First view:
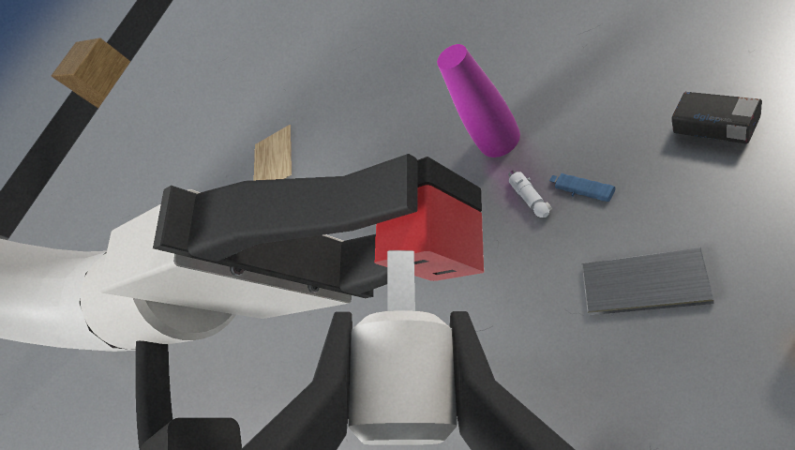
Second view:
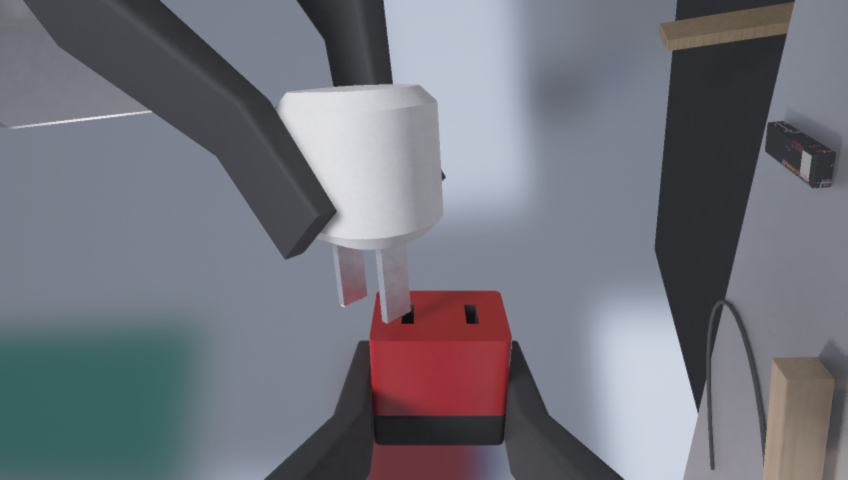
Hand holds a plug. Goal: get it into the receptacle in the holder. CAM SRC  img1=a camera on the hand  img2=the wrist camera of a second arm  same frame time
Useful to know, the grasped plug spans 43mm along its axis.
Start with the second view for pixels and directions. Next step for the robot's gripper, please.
Tilt the plug's back end 3 deg right and 6 deg to the near side, pivoting on its tip. Roll it 42 deg counterclockwise, as seen from its back end. Shift the plug 13.0 mm right and 0.6 mm to the near side. Then slide it straight in.
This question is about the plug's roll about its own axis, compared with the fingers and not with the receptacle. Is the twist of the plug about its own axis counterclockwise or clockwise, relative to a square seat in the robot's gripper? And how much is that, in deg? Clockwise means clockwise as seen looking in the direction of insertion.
0 deg
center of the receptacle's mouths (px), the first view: [430, 267]
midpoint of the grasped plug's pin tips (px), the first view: [400, 260]
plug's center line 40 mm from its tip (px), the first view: [402, 429]
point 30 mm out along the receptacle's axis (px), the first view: [430, 381]
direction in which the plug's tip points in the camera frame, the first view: [-0.01, -0.90, 0.44]
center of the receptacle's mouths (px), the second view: [439, 313]
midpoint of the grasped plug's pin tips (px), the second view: [374, 309]
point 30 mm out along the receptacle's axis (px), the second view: [441, 169]
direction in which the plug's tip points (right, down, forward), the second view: [0.06, 0.95, 0.32]
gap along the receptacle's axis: 1.0 mm
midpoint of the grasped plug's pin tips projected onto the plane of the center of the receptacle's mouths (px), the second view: [374, 313]
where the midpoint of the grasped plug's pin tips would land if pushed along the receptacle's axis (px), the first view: [400, 257]
